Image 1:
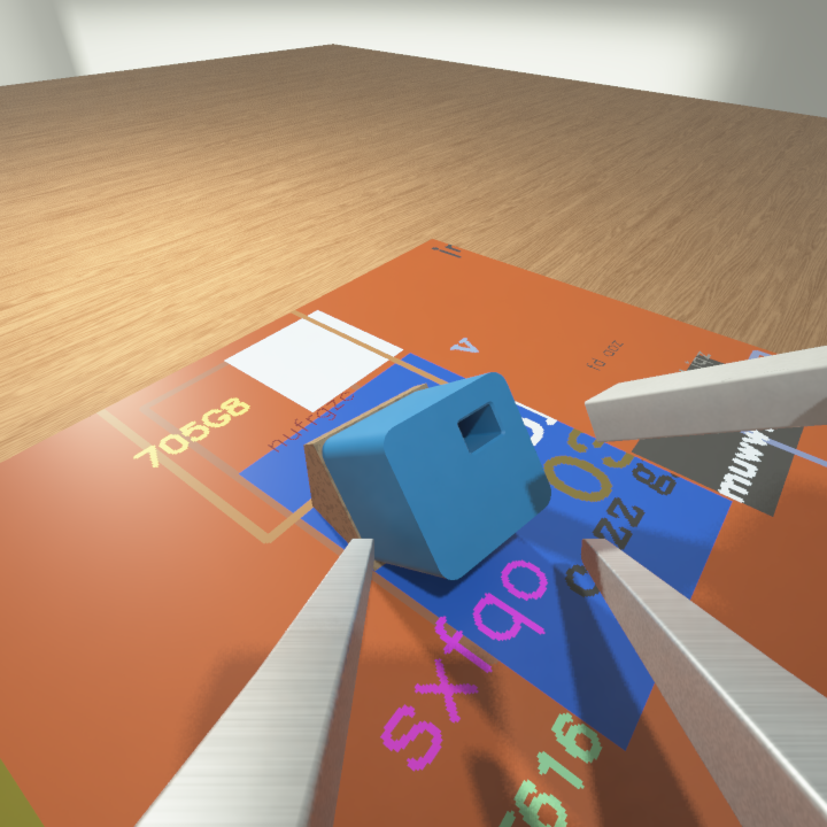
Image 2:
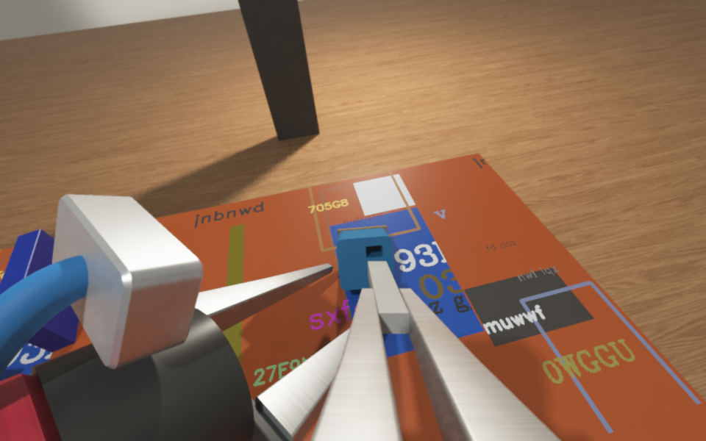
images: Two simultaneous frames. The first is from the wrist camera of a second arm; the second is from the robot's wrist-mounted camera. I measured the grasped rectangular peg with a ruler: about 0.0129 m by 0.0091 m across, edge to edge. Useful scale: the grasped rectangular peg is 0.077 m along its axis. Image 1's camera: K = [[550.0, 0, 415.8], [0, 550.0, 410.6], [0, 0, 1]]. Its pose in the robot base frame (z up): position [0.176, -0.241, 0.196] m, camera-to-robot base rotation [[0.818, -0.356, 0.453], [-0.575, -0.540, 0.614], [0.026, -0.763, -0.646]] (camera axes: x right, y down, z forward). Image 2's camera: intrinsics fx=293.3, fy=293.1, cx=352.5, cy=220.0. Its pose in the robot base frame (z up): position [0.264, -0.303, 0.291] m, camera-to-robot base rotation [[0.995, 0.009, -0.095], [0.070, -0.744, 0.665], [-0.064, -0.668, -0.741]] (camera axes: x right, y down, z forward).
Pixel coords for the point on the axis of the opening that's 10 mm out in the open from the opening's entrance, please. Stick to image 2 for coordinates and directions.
[375, 255]

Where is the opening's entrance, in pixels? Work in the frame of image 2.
[374, 251]

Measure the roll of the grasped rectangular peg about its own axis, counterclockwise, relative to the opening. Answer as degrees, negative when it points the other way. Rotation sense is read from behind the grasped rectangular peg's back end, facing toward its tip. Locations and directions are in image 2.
-5

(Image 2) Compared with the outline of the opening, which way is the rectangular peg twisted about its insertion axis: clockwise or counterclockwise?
It's twisted clockwise.

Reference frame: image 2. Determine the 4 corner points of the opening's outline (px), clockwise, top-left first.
[366, 247], [382, 245], [382, 256], [366, 258]

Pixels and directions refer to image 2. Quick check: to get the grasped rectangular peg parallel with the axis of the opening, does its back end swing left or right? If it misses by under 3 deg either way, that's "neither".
neither

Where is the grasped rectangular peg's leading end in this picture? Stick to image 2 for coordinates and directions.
[377, 267]

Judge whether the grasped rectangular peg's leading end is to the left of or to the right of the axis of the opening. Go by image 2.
left

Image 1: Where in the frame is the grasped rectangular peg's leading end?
[609, 412]

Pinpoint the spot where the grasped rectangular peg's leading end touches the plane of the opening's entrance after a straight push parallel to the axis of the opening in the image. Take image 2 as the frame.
[372, 251]

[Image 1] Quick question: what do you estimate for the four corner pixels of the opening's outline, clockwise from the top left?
[458, 423], [491, 403], [503, 432], [472, 453]

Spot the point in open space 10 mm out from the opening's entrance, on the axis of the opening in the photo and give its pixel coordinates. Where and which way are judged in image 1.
[505, 425]

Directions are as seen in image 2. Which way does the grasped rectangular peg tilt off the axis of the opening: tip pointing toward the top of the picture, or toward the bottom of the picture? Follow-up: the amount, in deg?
0 deg

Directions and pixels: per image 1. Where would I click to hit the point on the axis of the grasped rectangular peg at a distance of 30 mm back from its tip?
[760, 392]

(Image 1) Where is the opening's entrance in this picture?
[481, 428]

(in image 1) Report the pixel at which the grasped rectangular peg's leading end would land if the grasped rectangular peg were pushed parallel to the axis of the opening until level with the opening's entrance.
[478, 428]

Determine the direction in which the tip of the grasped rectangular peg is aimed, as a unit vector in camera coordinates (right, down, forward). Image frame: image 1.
[-0.54, 0.11, 0.83]

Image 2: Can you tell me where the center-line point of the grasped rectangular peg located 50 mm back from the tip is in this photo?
[386, 297]

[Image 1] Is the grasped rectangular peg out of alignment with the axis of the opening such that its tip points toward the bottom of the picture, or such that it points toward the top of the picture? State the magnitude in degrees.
0 deg

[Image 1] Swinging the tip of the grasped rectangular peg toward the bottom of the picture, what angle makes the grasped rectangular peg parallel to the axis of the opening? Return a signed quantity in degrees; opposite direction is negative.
0

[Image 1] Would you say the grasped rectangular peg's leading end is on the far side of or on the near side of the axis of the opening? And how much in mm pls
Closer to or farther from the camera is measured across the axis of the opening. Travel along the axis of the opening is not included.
near side, 1.3 mm

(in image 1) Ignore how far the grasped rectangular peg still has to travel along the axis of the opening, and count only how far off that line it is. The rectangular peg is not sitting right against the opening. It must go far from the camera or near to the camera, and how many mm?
Far from the camera, by 1.3 mm.
